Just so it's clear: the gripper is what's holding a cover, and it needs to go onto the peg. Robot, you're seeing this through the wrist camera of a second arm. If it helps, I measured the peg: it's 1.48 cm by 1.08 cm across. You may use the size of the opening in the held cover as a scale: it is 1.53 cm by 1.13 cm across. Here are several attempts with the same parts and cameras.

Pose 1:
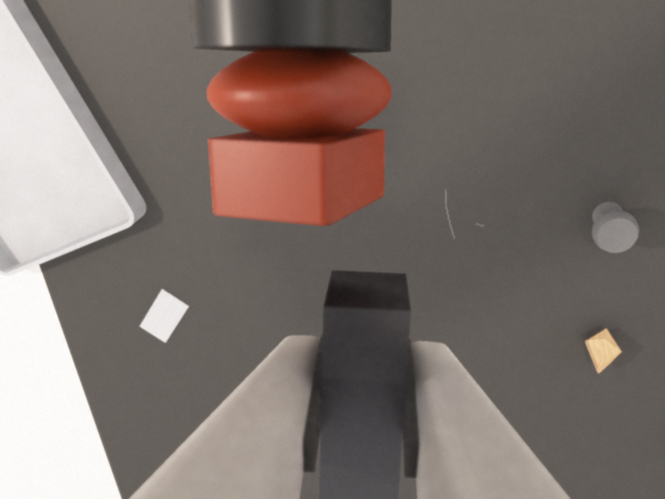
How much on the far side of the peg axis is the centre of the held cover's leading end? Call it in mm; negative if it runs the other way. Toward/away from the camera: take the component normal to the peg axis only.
+4.4

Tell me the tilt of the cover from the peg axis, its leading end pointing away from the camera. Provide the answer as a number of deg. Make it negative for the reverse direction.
0

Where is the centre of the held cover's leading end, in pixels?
(304, 205)

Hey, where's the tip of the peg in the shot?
(368, 288)

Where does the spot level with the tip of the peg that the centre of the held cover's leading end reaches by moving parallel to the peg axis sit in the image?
(303, 276)

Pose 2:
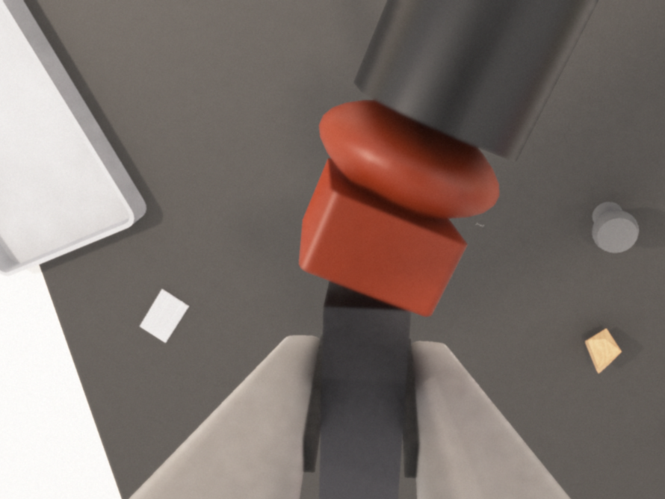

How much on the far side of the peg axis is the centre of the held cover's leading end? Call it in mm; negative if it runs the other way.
-3.2

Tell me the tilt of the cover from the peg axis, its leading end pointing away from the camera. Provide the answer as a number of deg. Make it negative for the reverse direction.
0

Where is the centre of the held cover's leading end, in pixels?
(360, 264)

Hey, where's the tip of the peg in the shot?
(368, 288)

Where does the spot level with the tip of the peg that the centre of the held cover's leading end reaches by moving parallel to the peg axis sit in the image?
(359, 296)

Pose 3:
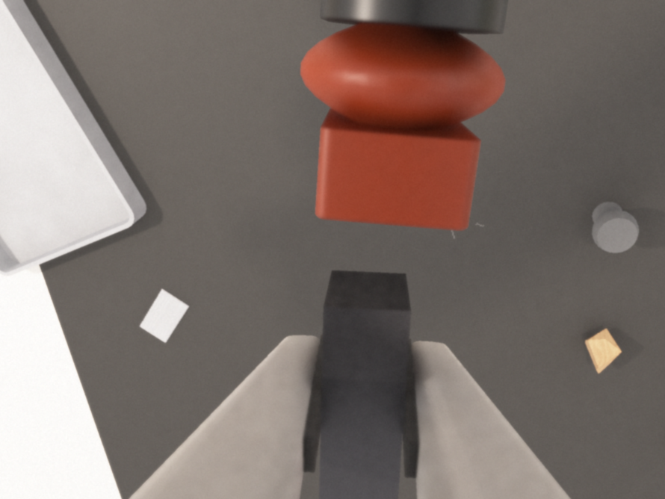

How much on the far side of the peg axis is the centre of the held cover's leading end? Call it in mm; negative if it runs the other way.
-4.3

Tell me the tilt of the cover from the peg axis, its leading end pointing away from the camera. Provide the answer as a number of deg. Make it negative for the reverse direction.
+2

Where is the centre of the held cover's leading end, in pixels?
(388, 202)

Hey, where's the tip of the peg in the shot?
(368, 288)

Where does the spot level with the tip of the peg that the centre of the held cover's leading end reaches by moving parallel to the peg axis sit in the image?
(383, 301)

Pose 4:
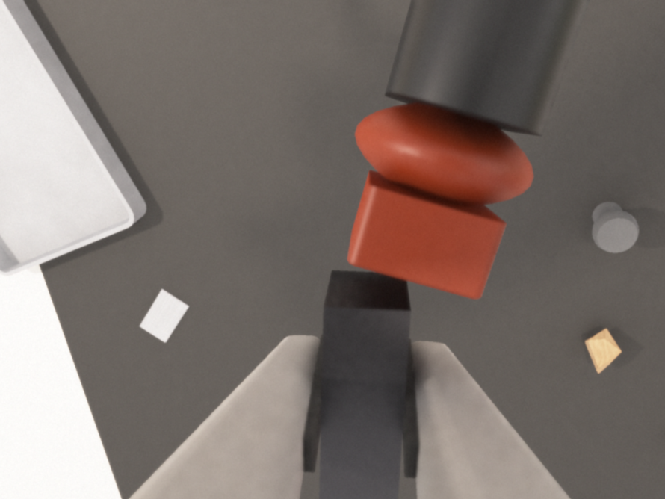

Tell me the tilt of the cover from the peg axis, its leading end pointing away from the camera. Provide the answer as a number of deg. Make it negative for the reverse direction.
-4

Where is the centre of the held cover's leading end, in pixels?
(409, 262)

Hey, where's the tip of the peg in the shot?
(368, 288)

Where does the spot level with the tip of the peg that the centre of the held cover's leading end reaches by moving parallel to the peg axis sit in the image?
(407, 290)

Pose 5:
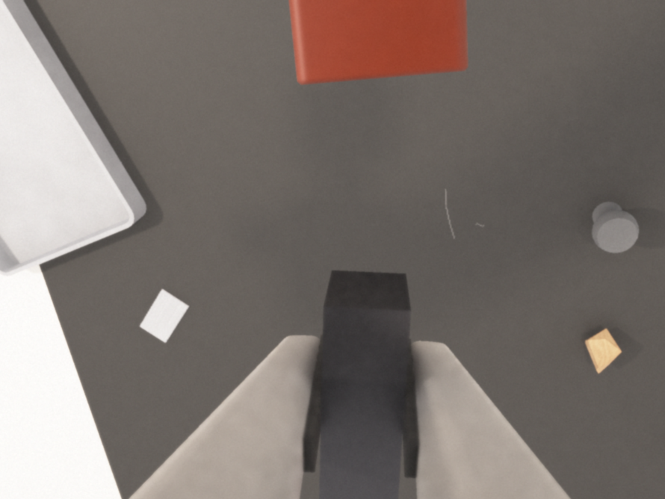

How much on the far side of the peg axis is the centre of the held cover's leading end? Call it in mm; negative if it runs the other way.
-6.9

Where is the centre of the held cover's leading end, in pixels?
(382, 75)

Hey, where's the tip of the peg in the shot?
(368, 288)

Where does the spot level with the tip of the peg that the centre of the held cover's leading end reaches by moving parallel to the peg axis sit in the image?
(371, 307)
